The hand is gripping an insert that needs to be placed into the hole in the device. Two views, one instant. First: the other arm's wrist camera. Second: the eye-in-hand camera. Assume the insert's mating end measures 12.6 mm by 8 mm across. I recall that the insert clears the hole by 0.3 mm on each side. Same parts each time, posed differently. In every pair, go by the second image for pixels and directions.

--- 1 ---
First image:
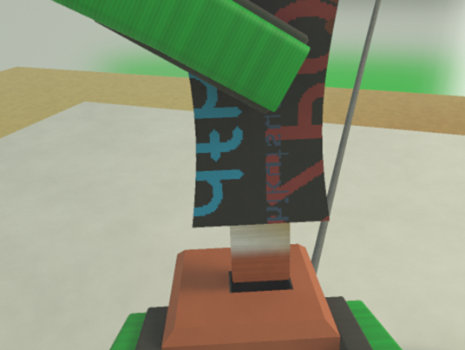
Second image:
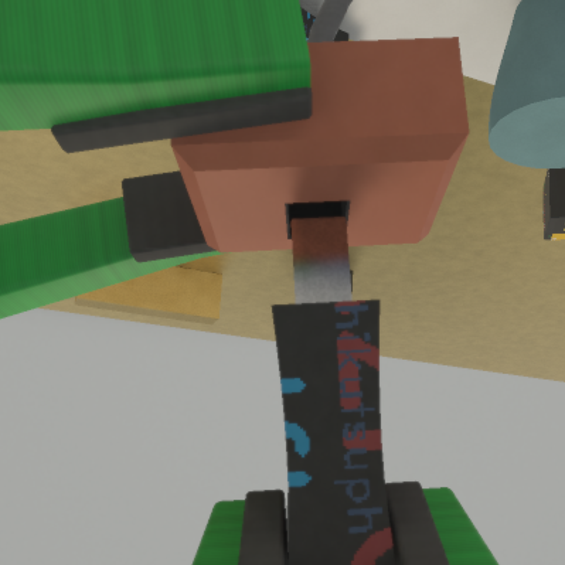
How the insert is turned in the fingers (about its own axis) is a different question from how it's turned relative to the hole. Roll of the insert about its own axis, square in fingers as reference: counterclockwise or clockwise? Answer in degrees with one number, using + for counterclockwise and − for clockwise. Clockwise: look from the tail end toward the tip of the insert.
0.0
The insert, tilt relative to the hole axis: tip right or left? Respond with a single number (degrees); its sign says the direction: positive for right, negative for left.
0.0
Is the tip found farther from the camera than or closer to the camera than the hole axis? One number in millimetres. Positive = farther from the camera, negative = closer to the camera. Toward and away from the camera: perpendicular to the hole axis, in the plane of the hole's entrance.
0

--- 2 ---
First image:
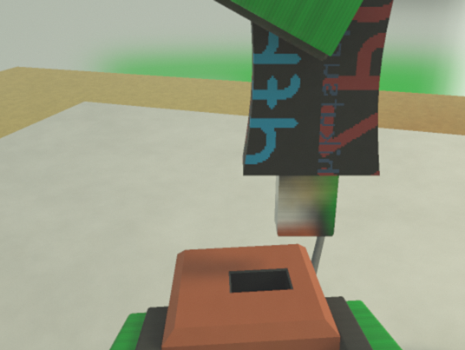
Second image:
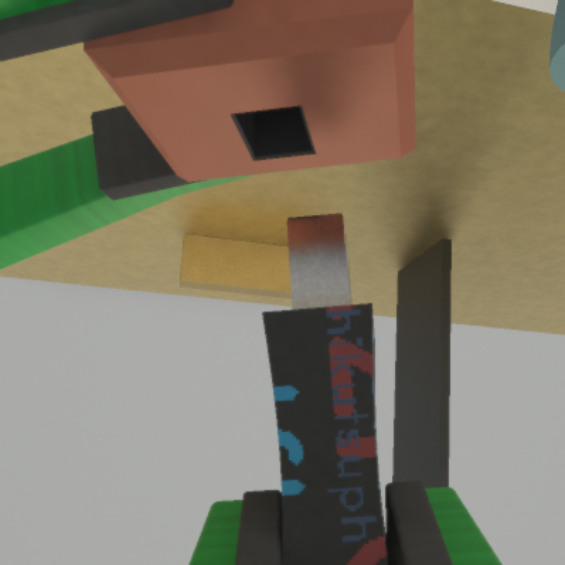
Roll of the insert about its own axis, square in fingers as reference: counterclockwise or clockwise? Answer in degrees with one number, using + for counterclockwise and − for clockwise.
5.7
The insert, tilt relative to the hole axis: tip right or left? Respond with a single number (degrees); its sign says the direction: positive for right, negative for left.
-0.3
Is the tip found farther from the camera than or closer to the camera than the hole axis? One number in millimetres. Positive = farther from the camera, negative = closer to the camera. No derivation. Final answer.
10

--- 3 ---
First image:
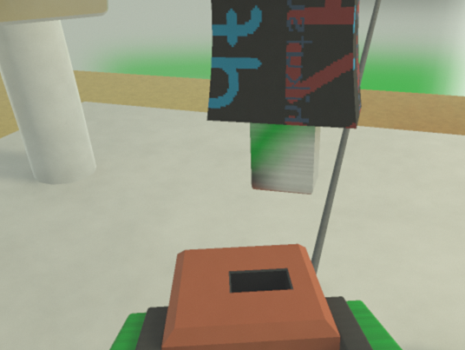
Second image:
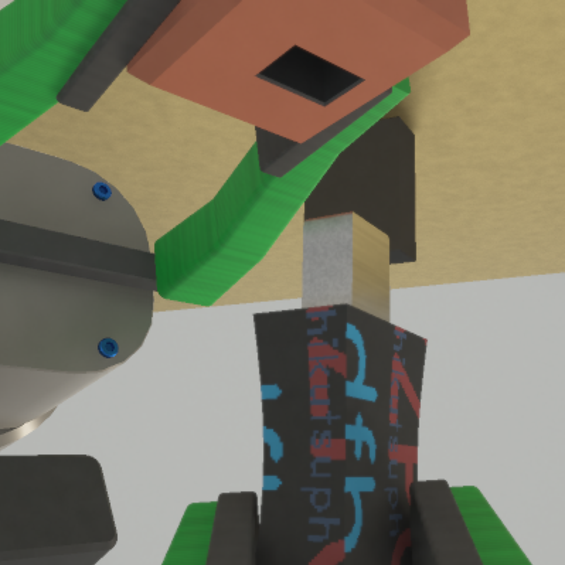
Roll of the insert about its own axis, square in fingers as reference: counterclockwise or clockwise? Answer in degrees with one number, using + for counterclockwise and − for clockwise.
30.2
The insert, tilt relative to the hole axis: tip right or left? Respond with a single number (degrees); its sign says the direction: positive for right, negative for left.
4.1
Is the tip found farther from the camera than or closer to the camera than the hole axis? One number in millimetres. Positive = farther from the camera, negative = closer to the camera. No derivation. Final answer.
4

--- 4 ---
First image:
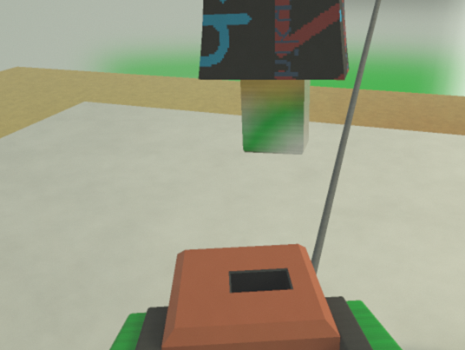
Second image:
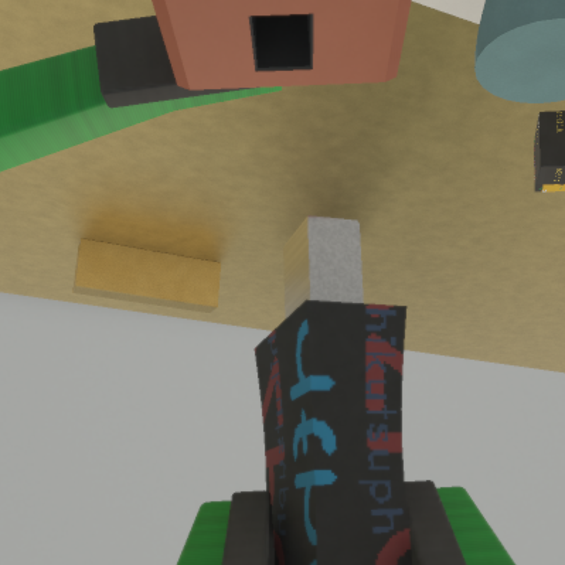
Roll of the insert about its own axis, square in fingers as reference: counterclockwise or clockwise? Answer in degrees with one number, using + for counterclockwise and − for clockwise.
-18.0
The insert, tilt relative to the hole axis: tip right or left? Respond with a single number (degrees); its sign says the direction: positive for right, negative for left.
1.3
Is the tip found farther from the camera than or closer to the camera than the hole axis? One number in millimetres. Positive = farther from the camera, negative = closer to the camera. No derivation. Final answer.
4

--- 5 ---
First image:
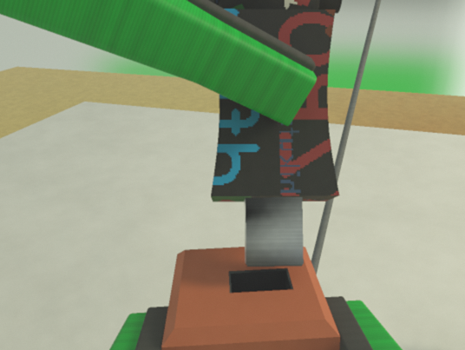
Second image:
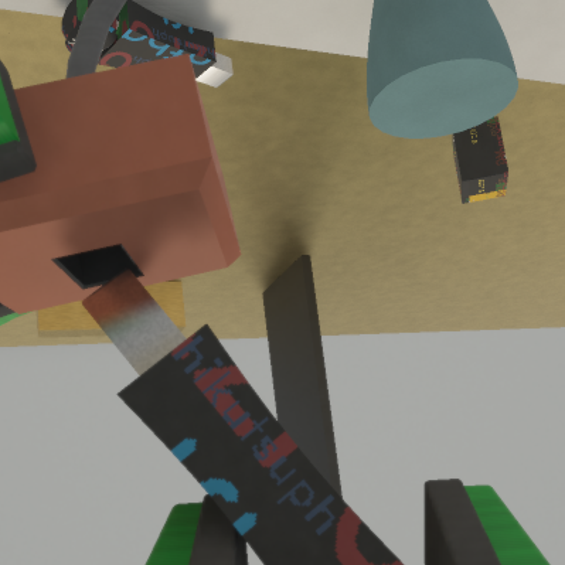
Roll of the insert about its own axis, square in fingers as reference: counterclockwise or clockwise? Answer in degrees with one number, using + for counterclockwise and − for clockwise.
-1.2
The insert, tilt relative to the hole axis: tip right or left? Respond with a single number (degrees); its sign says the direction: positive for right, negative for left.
-26.4
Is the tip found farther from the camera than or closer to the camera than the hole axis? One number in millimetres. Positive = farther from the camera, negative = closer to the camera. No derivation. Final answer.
3

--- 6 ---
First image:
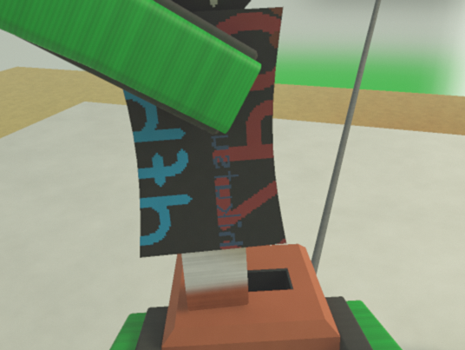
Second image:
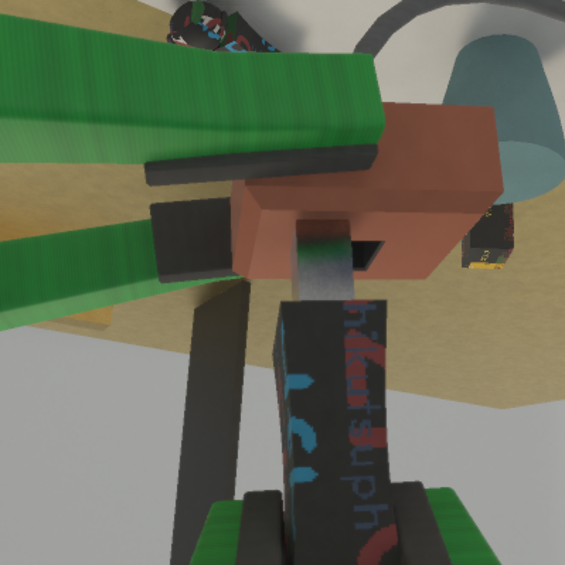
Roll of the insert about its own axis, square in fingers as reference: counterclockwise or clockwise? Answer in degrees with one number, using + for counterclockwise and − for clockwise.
-5.2
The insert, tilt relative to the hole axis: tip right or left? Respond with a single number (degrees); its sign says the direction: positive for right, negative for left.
0.3
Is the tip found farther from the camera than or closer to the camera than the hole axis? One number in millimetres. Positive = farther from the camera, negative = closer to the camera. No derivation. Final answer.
-11
